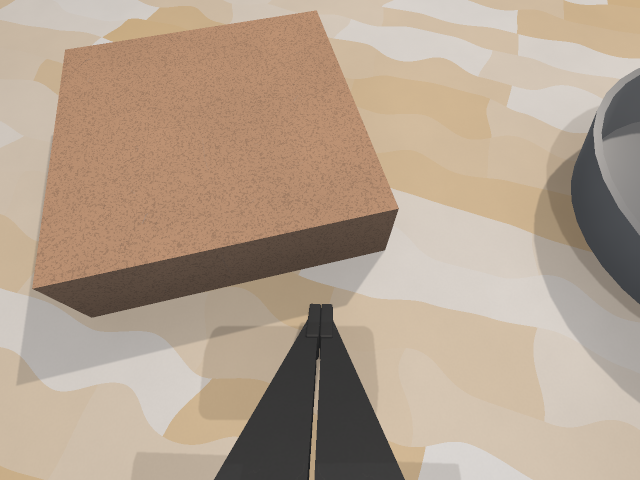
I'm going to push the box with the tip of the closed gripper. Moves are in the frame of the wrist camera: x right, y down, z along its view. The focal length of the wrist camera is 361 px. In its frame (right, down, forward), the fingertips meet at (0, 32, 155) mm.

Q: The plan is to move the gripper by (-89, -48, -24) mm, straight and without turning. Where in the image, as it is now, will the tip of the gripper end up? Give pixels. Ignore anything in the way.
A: (74, 196)

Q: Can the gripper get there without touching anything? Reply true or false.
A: false
